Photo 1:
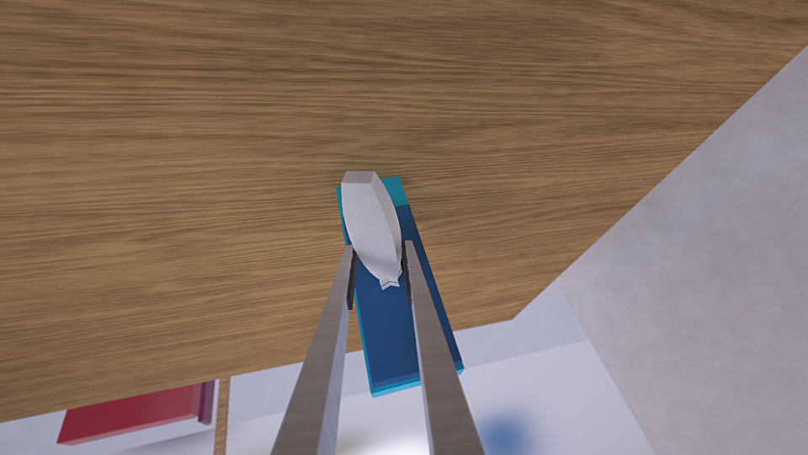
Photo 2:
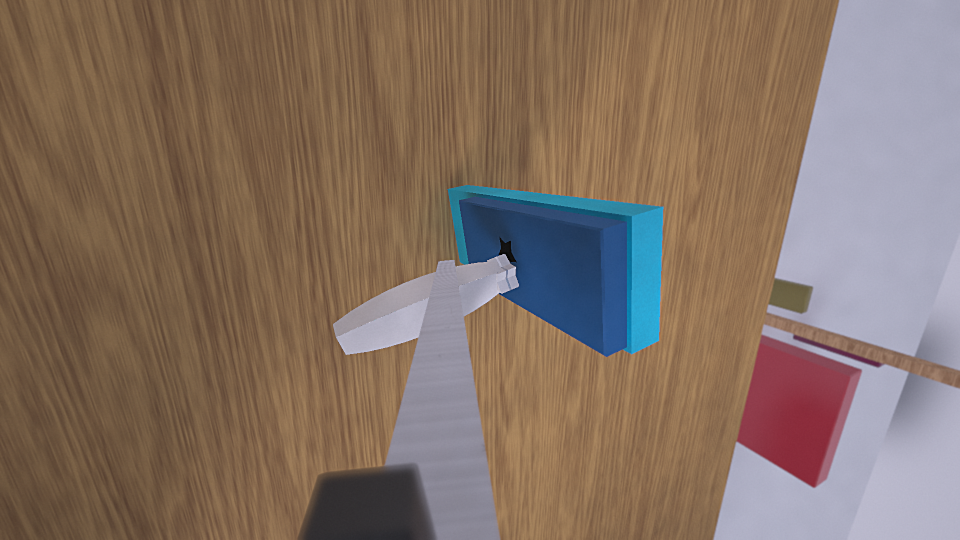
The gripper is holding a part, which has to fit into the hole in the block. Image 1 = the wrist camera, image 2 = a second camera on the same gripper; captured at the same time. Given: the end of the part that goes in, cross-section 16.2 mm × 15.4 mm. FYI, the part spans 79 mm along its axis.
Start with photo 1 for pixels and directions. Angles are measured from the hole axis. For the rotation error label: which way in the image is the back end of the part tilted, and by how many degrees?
Left, 7°
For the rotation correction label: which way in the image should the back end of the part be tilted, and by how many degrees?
Right, 7°
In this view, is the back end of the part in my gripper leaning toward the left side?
Yes
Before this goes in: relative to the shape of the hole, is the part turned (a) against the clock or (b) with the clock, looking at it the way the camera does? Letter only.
b
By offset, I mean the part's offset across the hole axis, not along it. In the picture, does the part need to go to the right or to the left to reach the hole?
It needs to go to the right.
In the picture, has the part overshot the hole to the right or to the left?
It has overshot to the left.
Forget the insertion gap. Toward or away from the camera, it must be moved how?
Away from the camera
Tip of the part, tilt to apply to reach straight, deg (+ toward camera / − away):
-4°
